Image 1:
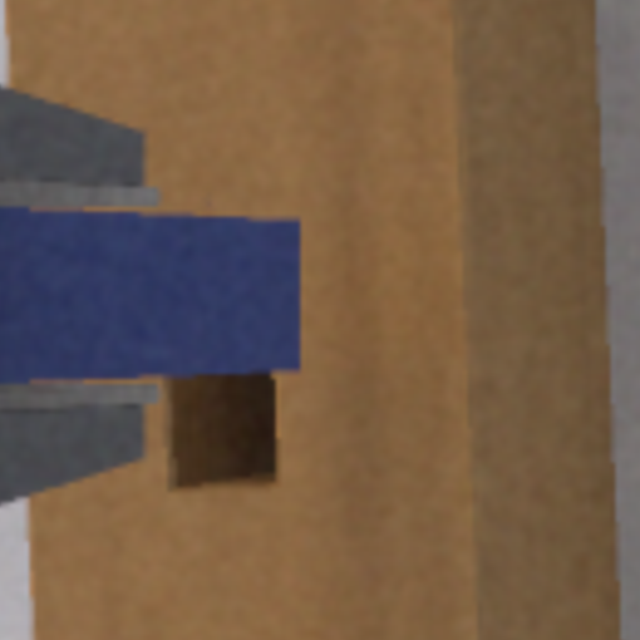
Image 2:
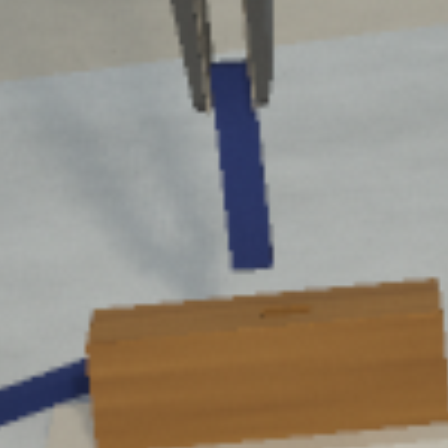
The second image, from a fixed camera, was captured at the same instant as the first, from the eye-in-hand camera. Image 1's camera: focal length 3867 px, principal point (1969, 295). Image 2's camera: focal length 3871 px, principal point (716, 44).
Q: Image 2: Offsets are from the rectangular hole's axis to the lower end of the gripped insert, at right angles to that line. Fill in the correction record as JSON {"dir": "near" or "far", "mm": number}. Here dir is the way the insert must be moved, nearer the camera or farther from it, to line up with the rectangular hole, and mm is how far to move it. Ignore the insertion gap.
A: {"dir": "near", "mm": 5.2}

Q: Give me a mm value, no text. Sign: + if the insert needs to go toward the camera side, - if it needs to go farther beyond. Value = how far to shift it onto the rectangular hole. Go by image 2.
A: 5.2

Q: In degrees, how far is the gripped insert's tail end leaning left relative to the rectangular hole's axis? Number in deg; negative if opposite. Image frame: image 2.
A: 1

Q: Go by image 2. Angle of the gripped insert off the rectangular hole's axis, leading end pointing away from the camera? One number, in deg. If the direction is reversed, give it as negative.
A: 1
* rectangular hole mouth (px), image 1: (221, 403)
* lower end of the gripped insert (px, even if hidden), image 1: (261, 295)
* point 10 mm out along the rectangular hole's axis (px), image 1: (125, 412)
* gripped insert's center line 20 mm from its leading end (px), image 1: (50, 295)
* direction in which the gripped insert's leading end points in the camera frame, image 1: [0.00, 0.00, 1.00]
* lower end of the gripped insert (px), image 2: (253, 267)
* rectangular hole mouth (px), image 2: (286, 310)
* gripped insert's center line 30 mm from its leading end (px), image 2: (234, 98)
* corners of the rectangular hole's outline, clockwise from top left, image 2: (263, 308), (310, 304), (310, 312), (262, 316)
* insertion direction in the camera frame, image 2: [0.07, 0.97, 0.21]
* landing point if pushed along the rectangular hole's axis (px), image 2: (256, 305)
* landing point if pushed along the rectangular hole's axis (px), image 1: (321, 293)

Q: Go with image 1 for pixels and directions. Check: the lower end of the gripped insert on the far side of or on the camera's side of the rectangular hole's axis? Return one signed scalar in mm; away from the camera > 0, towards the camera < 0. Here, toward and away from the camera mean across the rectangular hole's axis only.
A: -5.2

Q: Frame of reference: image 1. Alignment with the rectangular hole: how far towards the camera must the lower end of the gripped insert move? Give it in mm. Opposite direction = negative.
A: -5.2
